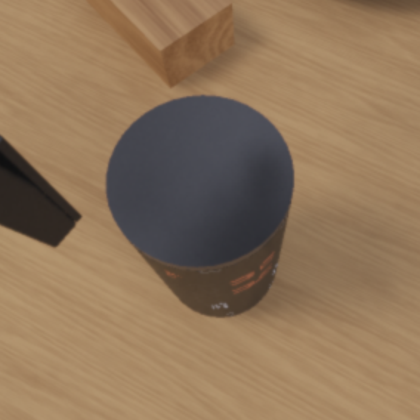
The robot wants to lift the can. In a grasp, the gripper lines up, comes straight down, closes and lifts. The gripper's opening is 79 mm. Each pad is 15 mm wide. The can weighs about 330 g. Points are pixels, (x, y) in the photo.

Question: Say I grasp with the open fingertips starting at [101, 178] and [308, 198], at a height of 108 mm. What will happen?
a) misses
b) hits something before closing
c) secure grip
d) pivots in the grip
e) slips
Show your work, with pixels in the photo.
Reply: Way in: clear.
The fingers overlap it by 14 mm from their tips.
Width at the pads: 65 mm
Once gripped, the pads press on it head-on.
Weight: about 330 g
Center of mass: [213, 229], 2 mm horizontally from the middle of where it's gripped
The pads can hold that.
Answer: c
